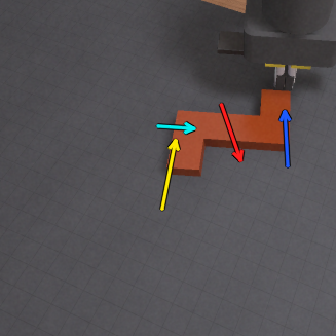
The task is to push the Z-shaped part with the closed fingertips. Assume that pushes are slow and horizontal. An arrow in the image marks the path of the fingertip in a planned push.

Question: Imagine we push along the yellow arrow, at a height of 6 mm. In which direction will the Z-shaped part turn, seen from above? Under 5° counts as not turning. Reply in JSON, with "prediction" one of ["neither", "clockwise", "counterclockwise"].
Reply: {"prediction": "clockwise"}
